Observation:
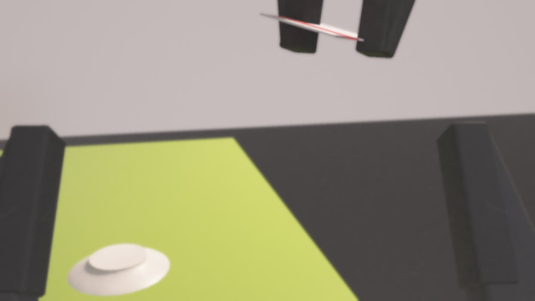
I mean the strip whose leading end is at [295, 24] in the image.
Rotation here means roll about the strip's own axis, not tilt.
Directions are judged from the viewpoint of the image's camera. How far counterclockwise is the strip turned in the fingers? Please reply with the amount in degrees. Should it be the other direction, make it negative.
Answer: -12
